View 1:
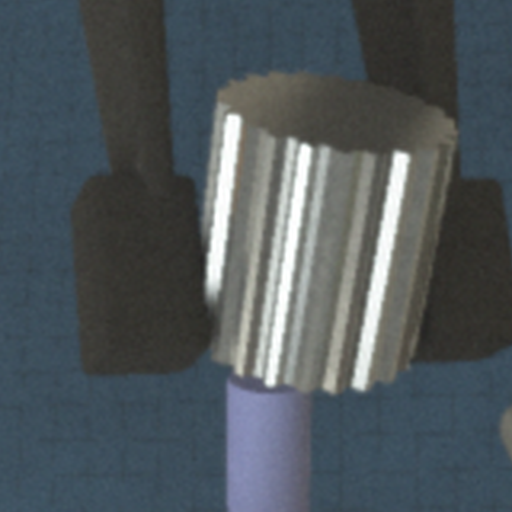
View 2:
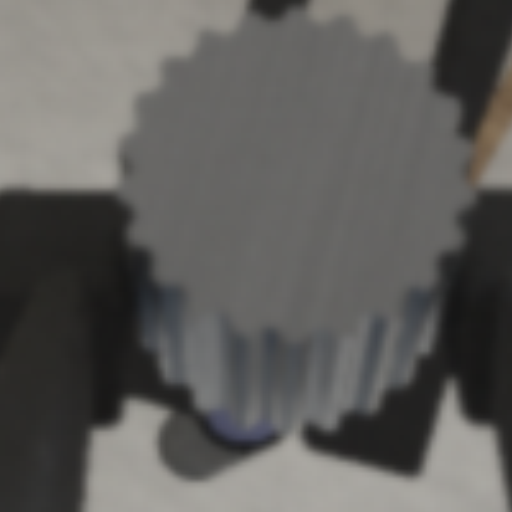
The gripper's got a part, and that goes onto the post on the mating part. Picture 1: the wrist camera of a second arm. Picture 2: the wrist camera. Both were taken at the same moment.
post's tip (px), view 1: (270, 378)
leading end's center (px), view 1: (302, 334)
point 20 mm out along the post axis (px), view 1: (271, 174)
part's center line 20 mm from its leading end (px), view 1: (334, 132)
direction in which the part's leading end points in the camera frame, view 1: [-0.12, 0.86, 0.49]
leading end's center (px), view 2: (287, 285)
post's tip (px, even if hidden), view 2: (307, 347)
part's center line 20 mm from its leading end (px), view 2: (295, 182)
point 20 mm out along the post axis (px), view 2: (340, 317)
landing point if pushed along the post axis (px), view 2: (280, 294)
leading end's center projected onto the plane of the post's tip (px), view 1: (301, 389)
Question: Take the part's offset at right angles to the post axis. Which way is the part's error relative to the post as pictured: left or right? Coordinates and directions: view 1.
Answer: Right
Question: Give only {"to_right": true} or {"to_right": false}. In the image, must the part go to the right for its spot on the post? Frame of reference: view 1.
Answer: {"to_right": false}
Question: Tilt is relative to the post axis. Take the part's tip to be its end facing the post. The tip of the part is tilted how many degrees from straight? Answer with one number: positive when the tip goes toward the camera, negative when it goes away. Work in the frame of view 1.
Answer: -9.1°
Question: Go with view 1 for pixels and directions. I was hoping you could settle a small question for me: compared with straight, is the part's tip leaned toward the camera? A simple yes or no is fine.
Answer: No
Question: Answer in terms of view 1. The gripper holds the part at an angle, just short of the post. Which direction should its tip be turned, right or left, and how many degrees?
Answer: Right, 7.1 degrees
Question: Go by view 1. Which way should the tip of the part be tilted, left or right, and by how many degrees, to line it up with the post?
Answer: Right, 7.1 degrees
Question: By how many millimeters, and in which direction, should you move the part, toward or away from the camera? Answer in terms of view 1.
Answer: 2.9 mm away from the camera
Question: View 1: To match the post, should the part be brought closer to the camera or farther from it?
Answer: Farther
